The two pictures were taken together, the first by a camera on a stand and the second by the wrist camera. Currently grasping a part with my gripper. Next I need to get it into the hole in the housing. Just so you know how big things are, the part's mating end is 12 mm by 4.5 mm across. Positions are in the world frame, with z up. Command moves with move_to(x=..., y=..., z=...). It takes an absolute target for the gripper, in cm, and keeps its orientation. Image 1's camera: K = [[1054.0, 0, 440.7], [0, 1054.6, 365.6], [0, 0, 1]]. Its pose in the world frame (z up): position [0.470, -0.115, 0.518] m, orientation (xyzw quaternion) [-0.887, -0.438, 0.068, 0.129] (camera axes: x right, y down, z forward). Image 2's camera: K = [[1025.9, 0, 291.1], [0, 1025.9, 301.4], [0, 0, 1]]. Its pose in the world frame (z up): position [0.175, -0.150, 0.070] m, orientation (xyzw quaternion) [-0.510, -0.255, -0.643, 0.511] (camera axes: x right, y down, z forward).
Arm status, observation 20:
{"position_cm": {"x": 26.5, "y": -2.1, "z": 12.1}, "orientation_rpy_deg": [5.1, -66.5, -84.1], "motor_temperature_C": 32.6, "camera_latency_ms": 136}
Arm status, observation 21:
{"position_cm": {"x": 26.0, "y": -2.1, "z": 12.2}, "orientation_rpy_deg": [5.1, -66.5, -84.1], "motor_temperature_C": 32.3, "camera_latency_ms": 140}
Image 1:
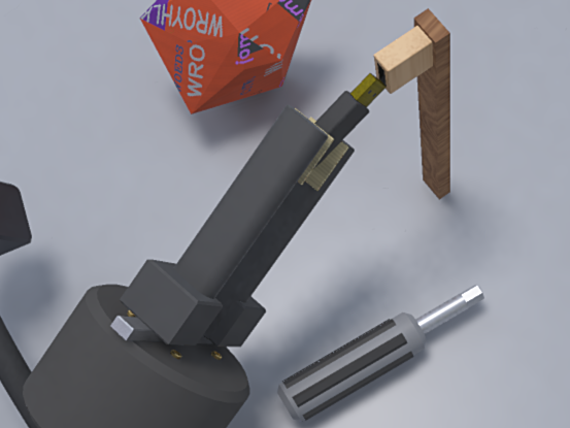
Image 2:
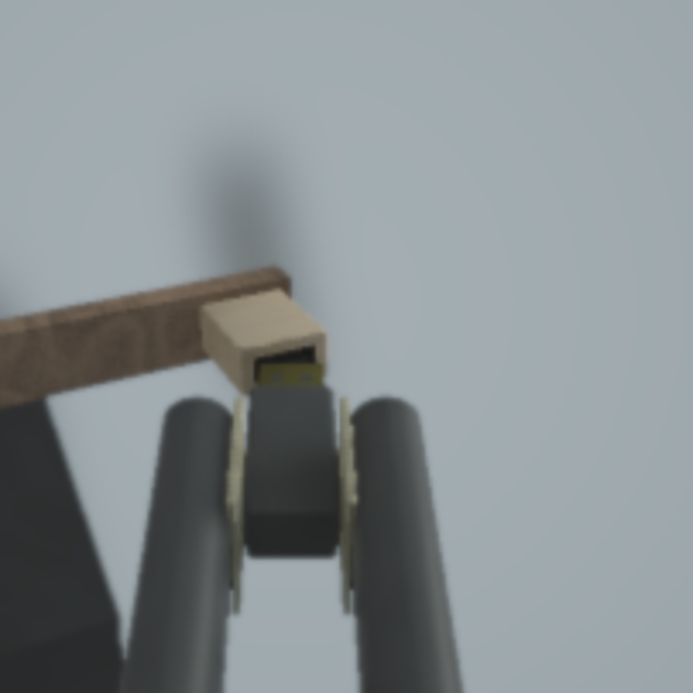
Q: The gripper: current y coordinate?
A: -2.1
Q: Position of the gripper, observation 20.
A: {"x": 26.5, "y": -2.1, "z": 12.1}
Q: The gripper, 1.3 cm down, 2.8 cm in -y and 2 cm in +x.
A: move_to(x=28.0, y=-4.9, z=10.9)
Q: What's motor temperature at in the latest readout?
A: 32.3 C
